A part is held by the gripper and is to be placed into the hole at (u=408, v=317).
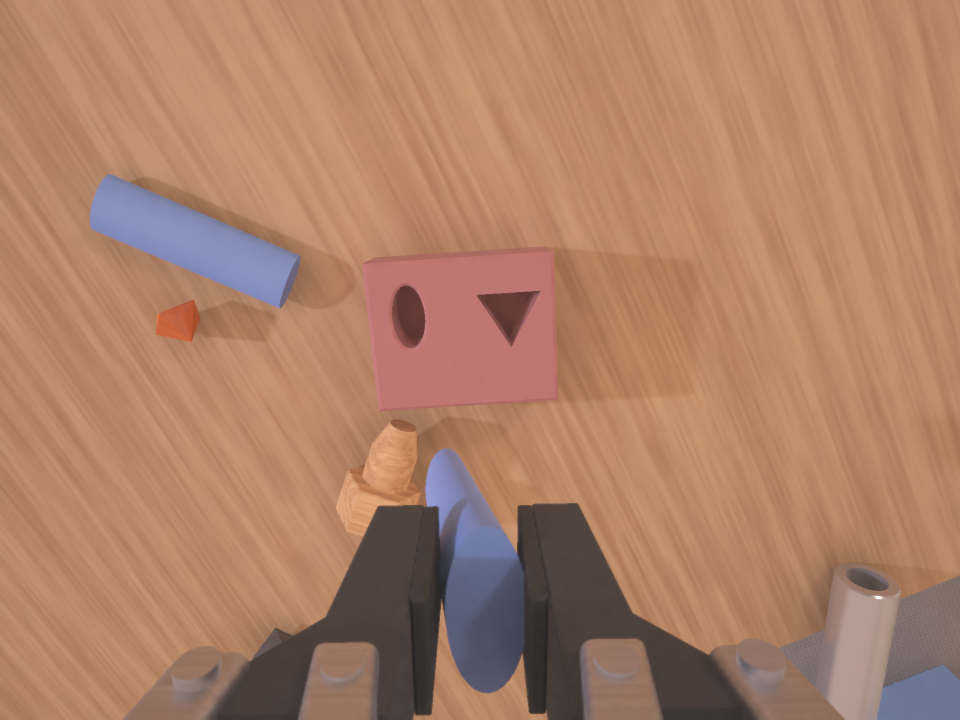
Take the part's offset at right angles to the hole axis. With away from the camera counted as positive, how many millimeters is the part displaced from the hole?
31.5 mm
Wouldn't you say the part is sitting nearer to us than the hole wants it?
No
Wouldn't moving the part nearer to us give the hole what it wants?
Yes
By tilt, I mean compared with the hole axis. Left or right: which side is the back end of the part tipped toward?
Right
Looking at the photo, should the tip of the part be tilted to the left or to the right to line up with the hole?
To the right.
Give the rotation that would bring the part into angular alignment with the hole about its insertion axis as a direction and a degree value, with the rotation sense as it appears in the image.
anticlockwise 3 deg
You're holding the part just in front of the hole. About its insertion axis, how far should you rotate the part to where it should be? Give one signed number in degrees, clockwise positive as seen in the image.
-3°
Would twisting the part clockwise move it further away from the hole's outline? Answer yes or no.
Yes
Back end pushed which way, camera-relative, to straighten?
Away from the camera.
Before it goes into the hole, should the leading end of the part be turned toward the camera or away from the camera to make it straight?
toward
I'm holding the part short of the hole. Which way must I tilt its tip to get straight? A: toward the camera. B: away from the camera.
A
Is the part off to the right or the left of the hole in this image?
The right
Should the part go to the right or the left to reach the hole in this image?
The left
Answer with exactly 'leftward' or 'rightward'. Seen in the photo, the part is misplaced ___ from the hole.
rightward
